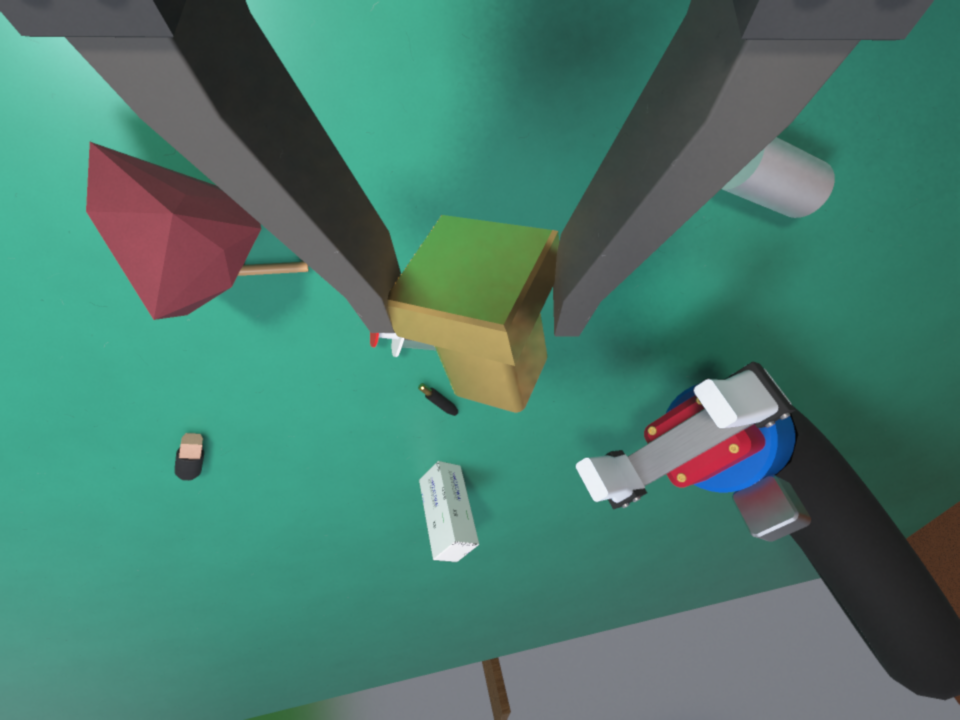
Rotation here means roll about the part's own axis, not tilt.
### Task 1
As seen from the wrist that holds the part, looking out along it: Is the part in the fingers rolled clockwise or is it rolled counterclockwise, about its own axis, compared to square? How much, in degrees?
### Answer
23 deg clockwise

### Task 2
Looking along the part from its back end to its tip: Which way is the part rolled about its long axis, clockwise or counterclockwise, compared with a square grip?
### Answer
clockwise

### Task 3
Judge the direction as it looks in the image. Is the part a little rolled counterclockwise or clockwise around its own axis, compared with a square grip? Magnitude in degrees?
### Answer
23 deg clockwise
